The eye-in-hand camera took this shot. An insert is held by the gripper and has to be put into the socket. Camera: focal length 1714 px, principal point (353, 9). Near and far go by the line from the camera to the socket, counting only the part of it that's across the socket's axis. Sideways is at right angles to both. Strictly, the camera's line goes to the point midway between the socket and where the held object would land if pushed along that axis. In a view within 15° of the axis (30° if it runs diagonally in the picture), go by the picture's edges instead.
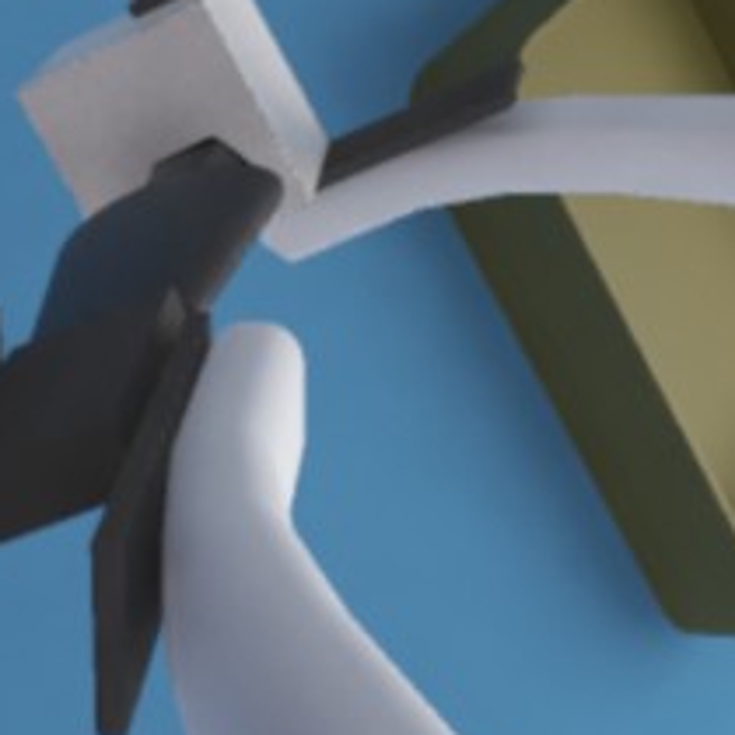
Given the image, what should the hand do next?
Twist the insert 4° counterclockwise, as seen from its tail end. Then slide it straight in.
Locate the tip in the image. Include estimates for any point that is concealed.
(196, 173)
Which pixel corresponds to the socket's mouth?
(195, 173)
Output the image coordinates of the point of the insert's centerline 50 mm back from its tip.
(92, 377)
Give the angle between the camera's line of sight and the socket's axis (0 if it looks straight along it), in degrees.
20°
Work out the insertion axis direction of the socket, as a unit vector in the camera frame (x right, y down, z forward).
[0.07, -0.21, 0.97]
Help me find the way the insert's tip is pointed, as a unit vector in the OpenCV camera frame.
[0.06, -0.21, 0.98]
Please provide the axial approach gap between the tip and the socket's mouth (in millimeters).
0 mm
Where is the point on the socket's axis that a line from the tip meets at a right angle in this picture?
(194, 174)
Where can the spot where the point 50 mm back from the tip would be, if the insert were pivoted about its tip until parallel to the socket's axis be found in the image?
(89, 382)
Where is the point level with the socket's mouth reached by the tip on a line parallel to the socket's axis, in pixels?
(196, 172)
